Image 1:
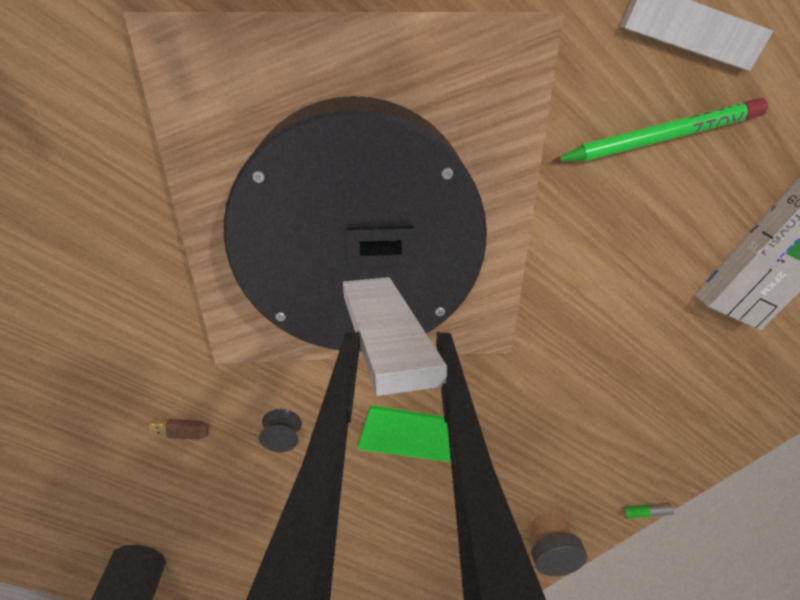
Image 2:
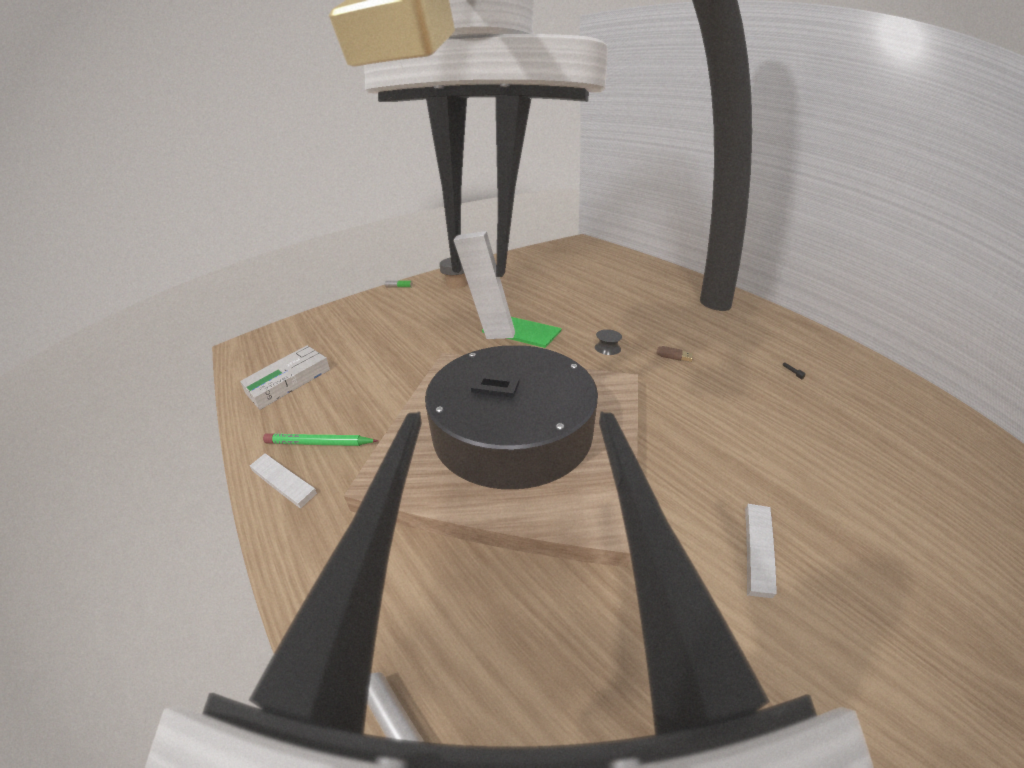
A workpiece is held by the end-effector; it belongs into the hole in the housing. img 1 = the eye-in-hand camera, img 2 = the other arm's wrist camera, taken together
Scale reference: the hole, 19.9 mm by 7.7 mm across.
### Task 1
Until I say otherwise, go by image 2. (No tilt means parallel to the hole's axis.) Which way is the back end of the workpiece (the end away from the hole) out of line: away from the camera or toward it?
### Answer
Toward it

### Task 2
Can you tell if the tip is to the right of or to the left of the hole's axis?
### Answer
Right

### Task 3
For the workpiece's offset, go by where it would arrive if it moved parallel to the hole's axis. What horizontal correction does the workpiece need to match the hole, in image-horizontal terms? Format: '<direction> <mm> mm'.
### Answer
left 5 mm

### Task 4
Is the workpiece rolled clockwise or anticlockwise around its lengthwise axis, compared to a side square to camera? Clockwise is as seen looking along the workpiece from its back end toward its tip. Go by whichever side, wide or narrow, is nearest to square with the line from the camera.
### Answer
Clockwise

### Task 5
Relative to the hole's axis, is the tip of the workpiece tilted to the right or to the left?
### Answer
Right

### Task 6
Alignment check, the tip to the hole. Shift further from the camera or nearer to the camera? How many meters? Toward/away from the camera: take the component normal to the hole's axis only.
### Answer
Further, 0.004 m
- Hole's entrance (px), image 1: (380, 248)
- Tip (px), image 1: (366, 286)
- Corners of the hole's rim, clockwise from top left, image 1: (359, 241), (401, 240), (401, 255), (359, 256)
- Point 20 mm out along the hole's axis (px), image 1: (381, 268)
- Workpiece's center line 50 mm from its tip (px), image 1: (392, 341)
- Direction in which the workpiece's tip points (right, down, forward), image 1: [-0.22, -0.35, 0.91]
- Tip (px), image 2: (500, 335)
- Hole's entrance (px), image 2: (495, 383)
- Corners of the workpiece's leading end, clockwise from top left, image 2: (489, 333), (515, 332), (513, 338), (486, 339)
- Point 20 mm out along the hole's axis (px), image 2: (494, 359)
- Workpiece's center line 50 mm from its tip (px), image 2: (480, 269)
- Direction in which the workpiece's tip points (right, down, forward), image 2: [0.22, 0.71, 0.66]
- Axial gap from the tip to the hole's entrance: 0.040 m
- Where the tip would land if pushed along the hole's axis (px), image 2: (503, 386)
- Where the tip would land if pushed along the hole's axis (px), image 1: (366, 243)

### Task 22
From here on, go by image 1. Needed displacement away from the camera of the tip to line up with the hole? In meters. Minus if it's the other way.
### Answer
0.003

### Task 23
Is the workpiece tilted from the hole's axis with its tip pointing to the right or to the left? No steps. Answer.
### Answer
Left
